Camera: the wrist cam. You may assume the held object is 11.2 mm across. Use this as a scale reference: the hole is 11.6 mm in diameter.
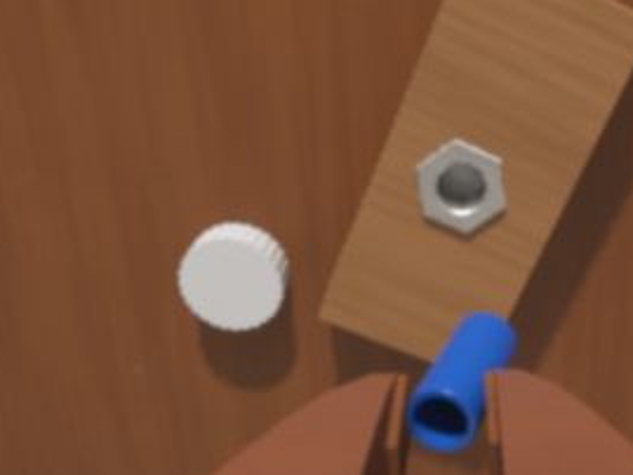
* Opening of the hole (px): (461, 188)
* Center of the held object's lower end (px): (485, 341)
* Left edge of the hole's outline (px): (436, 188)
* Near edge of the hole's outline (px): (460, 164)
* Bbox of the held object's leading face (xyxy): [454, 312, 516, 369]
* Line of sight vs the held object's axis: 29.7 degrees
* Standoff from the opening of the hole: 67.3 mm
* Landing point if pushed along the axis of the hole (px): (479, 220)
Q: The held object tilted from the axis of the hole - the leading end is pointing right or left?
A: Right
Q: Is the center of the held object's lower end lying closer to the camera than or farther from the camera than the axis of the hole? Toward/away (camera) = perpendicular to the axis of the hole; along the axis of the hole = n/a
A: Farther
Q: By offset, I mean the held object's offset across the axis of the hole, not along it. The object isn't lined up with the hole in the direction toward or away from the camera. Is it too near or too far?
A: Too far
